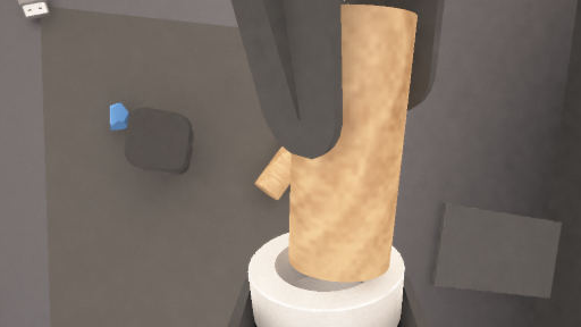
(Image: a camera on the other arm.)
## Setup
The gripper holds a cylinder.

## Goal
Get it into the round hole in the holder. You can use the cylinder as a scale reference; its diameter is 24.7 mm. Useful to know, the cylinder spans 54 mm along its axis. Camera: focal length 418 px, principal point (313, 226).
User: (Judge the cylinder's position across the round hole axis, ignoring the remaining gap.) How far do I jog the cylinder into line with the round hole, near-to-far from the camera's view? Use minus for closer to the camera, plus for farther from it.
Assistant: +2.6 mm
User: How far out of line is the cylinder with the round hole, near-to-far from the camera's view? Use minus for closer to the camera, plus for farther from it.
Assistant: -2.6 mm
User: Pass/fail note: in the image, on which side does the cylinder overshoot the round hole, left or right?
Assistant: Right
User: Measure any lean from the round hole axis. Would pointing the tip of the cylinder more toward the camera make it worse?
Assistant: Yes
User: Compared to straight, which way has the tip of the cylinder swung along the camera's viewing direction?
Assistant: Toward the camera
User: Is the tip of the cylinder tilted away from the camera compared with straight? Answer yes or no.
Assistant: no
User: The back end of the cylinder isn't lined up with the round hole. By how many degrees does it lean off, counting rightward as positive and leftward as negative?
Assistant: +4°
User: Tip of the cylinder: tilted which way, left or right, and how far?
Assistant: 4° to the left
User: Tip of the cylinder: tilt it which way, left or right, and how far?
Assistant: 4° to the right
